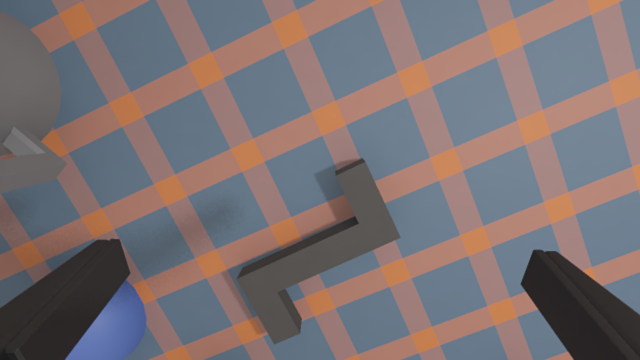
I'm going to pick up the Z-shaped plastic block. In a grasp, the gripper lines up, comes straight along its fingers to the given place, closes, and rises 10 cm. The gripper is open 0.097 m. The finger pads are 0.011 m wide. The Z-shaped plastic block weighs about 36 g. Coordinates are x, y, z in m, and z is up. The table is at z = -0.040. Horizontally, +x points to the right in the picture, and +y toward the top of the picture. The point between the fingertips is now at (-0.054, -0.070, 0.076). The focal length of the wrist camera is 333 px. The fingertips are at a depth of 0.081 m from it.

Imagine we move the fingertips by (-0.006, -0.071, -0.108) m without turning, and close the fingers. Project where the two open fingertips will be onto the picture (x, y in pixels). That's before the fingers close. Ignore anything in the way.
(234, 289) and (395, 294)

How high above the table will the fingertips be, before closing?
0.008 m

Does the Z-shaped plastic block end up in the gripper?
Yes.

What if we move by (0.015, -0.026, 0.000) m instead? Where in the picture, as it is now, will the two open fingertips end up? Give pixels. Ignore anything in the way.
(195, 348) and (572, 359)

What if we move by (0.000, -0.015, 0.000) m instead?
(133, 310) and (518, 321)

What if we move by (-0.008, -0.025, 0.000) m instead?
(108, 344) and (483, 356)

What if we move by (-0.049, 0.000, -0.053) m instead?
(84, 199) and (324, 204)

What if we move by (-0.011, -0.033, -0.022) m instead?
(143, 318) and (437, 327)

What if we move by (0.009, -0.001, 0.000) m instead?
(165, 260) and (564, 271)
